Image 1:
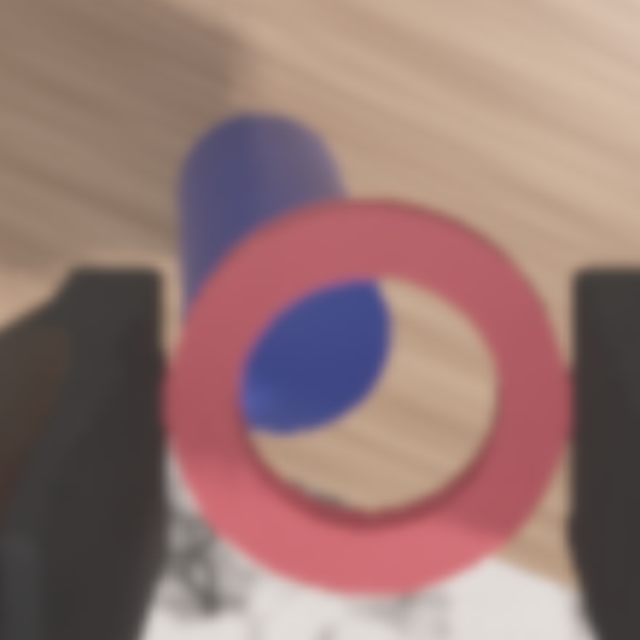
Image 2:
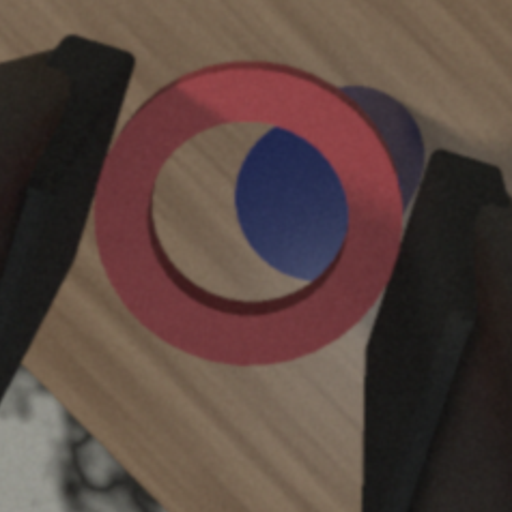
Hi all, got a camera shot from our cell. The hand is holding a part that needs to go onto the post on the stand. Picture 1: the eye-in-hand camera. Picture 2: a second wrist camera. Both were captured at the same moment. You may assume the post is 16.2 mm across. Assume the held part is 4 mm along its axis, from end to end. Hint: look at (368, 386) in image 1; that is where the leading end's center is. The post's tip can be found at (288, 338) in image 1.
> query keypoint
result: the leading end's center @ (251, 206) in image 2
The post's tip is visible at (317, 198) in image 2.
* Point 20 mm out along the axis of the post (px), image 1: (312, 463)
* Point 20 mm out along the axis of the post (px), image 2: (290, 231)
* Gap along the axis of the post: 10.8 mm
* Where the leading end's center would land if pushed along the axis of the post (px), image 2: (268, 190)
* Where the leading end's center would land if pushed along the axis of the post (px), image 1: (350, 326)
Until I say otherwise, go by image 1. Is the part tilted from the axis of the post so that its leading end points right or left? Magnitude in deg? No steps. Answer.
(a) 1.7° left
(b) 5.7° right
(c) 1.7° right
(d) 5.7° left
b
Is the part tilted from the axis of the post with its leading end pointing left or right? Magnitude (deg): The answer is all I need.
Right, 5.7°
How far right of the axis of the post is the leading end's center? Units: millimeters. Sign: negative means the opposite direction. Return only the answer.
+4.8
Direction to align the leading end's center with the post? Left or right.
Left
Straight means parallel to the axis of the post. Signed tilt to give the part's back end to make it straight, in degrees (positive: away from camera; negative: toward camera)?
+7.4°
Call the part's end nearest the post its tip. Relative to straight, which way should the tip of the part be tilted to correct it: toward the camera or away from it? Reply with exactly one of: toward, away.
toward
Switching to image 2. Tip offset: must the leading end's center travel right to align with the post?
Yes
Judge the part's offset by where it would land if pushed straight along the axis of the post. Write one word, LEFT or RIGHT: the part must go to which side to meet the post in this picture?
RIGHT
